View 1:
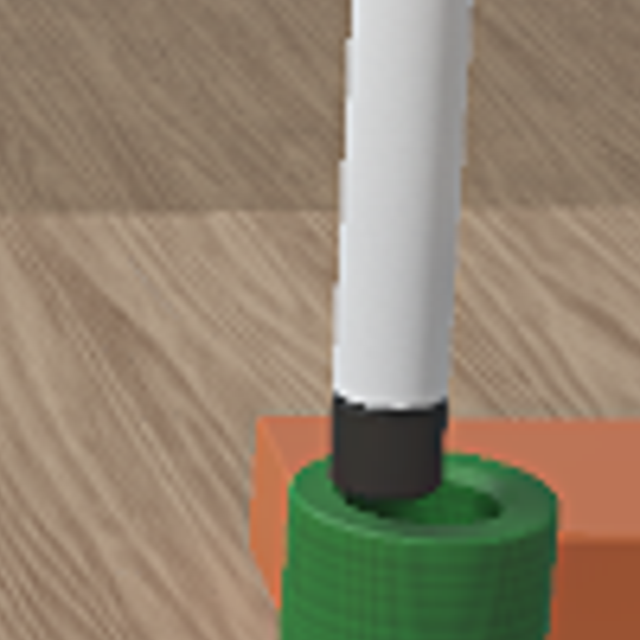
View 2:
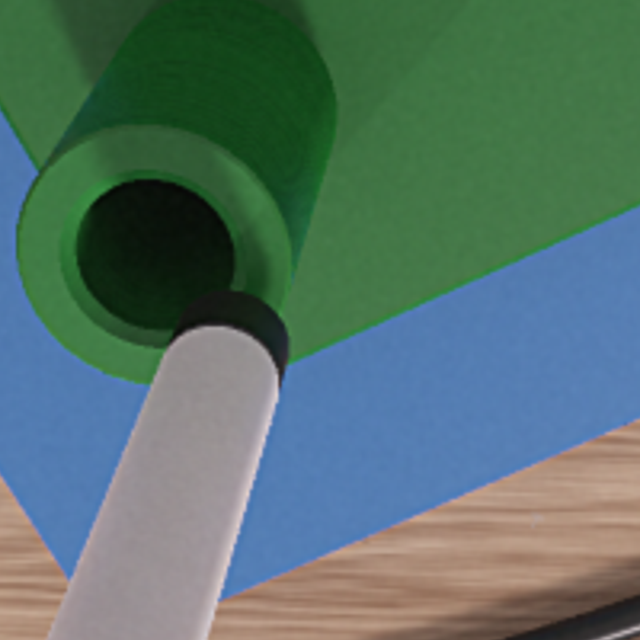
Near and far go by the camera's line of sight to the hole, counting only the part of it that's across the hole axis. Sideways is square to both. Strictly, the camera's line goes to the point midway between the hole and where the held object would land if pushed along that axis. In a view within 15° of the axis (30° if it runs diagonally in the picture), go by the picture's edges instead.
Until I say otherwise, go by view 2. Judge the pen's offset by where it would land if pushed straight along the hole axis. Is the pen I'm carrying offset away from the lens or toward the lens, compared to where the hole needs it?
It's offset away from the lens.
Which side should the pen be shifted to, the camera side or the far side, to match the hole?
The camera side, 2.8 mm.
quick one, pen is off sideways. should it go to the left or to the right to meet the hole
to the left
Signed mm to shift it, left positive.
9.1 mm
